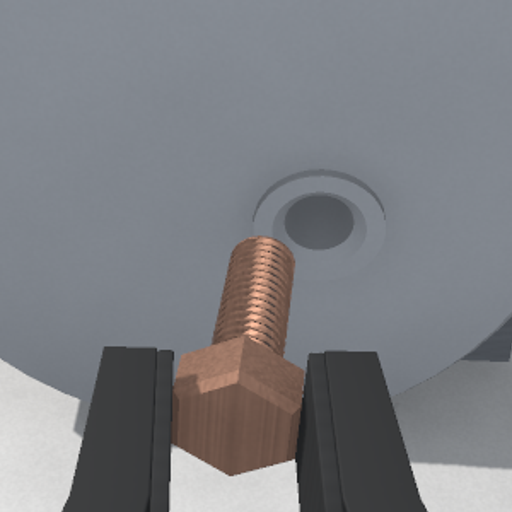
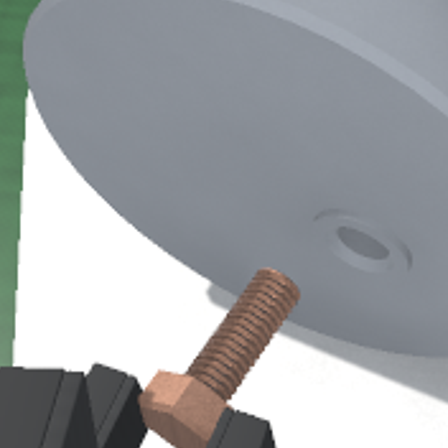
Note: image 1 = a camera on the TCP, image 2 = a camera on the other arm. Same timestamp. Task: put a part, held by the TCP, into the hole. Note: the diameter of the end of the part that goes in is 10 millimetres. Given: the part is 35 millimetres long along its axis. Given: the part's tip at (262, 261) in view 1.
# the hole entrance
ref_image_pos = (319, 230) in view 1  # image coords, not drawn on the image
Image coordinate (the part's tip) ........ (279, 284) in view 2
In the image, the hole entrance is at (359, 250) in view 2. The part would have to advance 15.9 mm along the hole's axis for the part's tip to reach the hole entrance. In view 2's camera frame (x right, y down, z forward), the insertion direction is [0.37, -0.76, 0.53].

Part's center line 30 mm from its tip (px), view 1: (238, 401)
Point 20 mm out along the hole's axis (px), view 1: (322, 312)
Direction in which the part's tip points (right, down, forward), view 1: [0.12, -0.51, 0.85]
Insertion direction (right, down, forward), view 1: [0.04, -0.57, 0.82]
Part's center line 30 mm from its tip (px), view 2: (191, 409)
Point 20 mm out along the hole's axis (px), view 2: (315, 332)
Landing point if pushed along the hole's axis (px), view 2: (315, 219)
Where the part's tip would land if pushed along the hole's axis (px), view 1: (264, 198)
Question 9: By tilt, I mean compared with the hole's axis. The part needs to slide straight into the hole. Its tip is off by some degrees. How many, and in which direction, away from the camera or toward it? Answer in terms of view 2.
2 degrees, away from the camera.
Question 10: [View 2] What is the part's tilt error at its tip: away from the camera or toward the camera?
The tip is off by 2° away from the camera.
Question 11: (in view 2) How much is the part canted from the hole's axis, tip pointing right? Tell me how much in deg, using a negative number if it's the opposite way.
5
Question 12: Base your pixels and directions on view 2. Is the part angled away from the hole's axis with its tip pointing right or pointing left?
Right
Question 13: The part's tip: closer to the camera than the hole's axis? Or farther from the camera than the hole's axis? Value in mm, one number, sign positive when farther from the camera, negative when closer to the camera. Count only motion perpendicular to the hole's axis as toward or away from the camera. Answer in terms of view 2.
-3.1
